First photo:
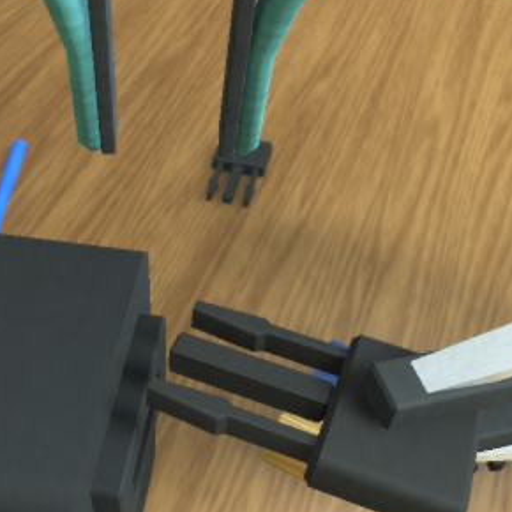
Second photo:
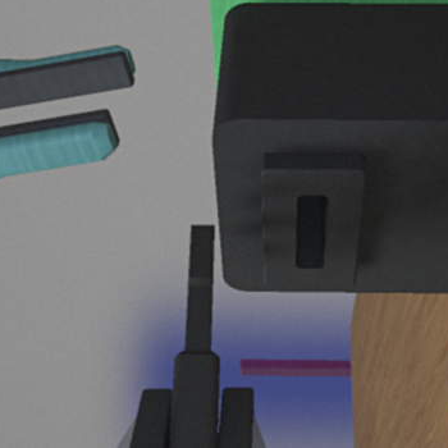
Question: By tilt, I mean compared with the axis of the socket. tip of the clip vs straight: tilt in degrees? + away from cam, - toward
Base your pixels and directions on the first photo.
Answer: +6°

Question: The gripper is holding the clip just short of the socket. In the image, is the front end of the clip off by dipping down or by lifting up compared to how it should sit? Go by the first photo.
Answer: up

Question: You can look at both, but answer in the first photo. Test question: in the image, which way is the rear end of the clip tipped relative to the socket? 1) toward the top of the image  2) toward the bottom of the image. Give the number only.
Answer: 2

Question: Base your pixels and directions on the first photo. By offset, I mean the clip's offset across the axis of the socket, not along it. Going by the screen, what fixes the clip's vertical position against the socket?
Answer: Bring it lower

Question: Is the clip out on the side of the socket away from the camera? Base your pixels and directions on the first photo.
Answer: No

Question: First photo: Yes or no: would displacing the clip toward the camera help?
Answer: No
